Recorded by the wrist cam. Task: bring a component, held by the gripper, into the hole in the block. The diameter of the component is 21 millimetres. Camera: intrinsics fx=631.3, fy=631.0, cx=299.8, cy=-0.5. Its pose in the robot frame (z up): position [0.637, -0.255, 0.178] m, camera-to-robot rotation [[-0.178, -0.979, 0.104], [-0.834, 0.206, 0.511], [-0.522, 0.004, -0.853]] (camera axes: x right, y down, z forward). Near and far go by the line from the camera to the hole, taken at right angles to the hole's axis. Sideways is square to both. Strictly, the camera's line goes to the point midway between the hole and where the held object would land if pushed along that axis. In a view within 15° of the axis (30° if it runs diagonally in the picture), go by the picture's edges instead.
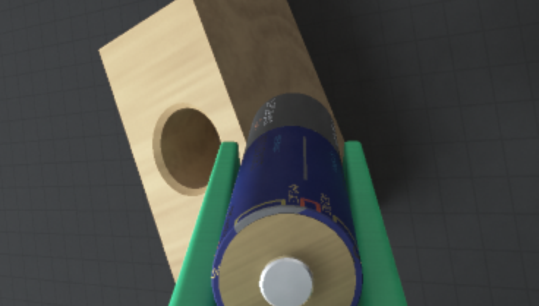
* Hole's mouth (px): [186, 149]
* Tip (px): [293, 133]
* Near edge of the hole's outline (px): [216, 139]
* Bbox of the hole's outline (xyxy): [156, 108, 218, 190]
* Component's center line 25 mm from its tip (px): [291, 168]
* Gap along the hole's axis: 5.4 mm
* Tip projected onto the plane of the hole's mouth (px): [304, 130]
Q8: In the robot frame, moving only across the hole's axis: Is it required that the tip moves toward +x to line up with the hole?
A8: No
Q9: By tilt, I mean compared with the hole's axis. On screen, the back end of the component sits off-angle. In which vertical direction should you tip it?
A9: Up
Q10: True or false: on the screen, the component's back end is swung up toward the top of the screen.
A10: False
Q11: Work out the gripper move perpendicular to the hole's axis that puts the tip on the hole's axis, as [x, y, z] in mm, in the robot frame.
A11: [-1.5, 40.9, 0.0]
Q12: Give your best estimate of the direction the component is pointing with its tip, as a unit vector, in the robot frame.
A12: [0.18, 0.49, -0.85]
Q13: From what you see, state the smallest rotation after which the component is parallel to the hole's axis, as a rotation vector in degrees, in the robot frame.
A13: [-30, 11, 0]
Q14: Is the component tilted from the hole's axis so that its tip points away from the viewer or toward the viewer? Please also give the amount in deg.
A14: Away, 28 deg
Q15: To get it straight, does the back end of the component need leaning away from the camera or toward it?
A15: Away from the camera
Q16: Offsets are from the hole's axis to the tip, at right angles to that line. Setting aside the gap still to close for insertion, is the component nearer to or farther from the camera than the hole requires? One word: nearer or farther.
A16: nearer
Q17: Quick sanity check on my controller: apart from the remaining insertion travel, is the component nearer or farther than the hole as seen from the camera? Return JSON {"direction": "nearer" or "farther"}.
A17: {"direction": "nearer"}
